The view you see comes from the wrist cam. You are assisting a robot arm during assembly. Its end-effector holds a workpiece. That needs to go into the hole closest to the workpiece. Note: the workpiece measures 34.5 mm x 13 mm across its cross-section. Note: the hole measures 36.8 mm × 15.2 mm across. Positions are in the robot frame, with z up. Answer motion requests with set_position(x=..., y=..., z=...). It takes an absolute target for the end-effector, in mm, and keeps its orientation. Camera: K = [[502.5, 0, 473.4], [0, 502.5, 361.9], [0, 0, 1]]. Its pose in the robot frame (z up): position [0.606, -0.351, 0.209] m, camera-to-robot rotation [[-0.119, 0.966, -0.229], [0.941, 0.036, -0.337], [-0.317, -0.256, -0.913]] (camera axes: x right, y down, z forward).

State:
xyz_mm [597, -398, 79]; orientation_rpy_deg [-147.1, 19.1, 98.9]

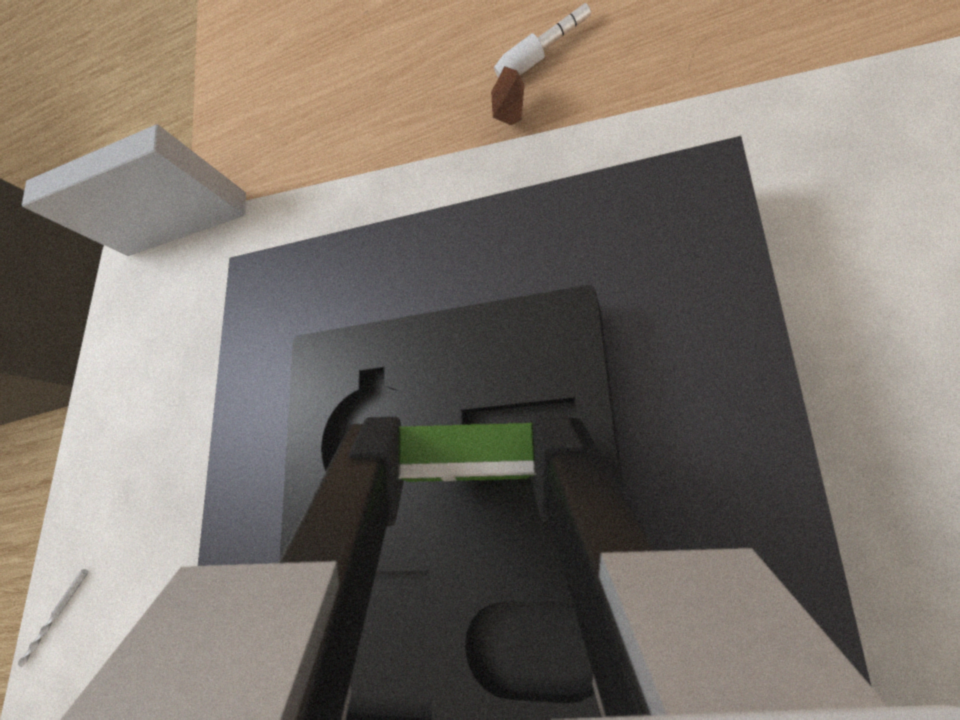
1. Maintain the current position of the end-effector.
set_position(x=597, y=-398, z=79)

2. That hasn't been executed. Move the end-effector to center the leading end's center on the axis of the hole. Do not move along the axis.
set_position(x=586, y=-385, z=79)

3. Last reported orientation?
[-147.1, 19.1, 98.9]
